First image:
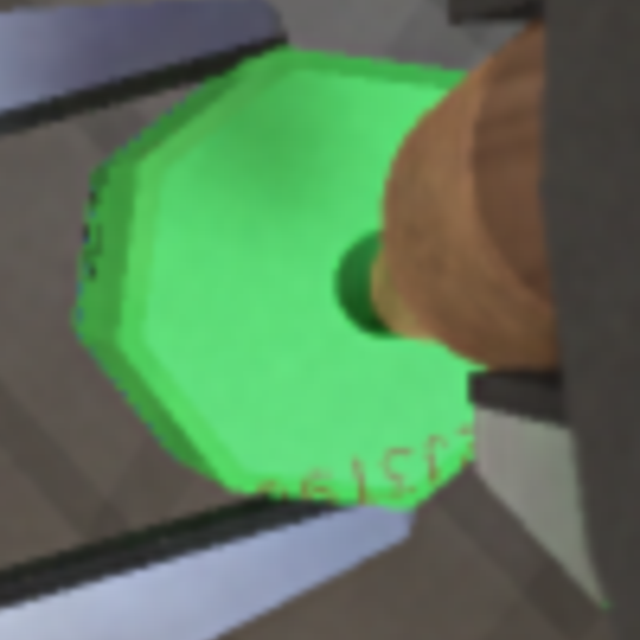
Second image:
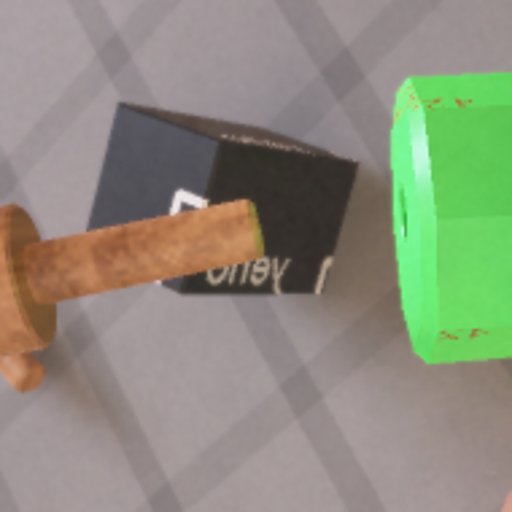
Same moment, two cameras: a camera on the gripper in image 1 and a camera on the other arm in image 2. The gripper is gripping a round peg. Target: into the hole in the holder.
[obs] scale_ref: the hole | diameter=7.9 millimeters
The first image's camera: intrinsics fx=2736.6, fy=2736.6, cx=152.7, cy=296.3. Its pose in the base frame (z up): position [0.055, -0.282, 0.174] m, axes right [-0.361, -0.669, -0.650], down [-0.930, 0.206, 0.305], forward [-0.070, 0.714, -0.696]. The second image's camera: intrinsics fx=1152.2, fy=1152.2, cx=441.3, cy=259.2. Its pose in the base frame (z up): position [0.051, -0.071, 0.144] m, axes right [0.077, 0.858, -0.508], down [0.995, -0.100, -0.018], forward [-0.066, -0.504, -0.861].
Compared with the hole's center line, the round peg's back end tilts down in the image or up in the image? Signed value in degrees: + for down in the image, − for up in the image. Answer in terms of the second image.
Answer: 8.2

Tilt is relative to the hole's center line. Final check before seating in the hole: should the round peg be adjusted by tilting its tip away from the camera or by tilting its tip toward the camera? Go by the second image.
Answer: It should be adjusted by tilting its tip 2.0° away from the camera.

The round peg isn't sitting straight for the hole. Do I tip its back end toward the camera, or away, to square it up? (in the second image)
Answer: Toward

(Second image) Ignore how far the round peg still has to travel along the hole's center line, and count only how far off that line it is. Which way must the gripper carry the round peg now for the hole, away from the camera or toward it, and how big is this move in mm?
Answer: Away from the camera, 1.6 mm.

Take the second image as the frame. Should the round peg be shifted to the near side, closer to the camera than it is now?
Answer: No
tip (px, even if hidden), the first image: [423, 286]
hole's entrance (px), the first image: [388, 283]
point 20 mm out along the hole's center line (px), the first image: [453, 288]
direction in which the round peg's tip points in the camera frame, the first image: [-0.13, 0.12, 0.98]
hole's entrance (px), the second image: [403, 214]
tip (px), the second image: [258, 228]
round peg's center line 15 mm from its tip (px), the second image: [138, 253]
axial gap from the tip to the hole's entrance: 18.2 mm
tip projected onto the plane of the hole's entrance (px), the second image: [404, 218]
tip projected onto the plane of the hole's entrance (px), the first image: [366, 281]

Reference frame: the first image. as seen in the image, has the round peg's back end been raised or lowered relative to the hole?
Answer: it's been raised.

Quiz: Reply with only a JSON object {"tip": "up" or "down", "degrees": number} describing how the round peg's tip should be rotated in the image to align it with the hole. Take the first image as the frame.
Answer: {"tip": "up", "degrees": 8.4}

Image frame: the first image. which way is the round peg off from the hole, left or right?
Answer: left
